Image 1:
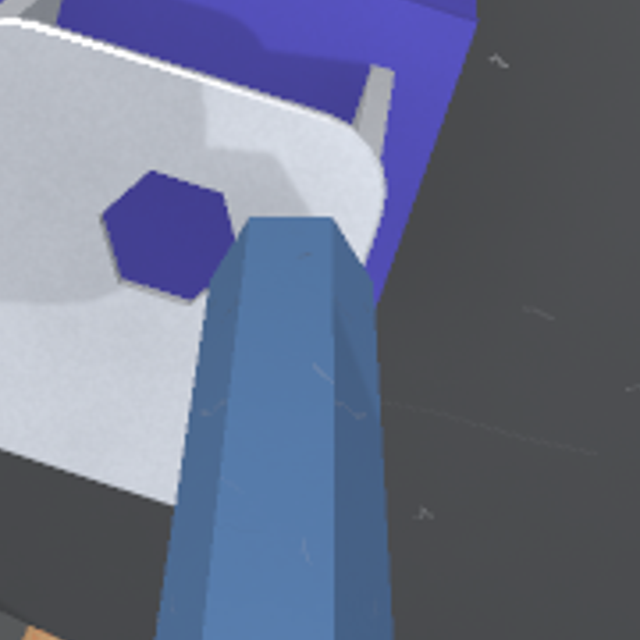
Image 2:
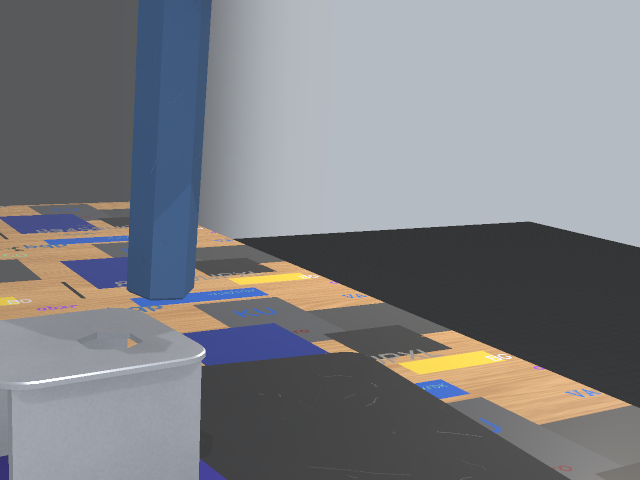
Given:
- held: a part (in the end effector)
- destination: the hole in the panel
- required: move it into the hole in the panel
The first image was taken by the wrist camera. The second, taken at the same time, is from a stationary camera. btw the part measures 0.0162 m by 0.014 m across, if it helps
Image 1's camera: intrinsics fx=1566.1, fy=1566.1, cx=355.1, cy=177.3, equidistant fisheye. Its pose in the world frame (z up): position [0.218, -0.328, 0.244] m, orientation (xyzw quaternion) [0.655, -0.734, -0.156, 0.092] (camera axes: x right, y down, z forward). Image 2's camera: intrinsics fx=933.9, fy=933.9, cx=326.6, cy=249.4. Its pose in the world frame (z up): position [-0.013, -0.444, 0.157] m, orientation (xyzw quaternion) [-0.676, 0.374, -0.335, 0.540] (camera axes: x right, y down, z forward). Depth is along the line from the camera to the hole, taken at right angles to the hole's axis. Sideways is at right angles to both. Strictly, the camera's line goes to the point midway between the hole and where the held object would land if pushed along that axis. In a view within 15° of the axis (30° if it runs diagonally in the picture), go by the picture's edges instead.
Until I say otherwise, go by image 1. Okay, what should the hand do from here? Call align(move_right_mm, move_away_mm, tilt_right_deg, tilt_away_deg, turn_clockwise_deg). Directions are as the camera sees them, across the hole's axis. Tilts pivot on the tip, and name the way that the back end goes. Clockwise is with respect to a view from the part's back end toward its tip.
align(-13.3, 7.6, -5, 0, 17)
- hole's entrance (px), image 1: (169, 239)
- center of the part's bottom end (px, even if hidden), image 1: (291, 278)
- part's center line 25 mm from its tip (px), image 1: (285, 407)
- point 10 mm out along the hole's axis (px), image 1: (152, 276)
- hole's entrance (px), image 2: (109, 340)
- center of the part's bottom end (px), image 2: (160, 291)
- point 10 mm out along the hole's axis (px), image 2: (110, 301)
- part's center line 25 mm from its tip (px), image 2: (165, 188)
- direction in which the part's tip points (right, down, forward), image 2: [-0.10, 0.96, 0.27]
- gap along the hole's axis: 15 mm
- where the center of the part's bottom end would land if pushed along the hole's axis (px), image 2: (159, 351)
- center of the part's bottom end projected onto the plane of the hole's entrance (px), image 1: (306, 221)
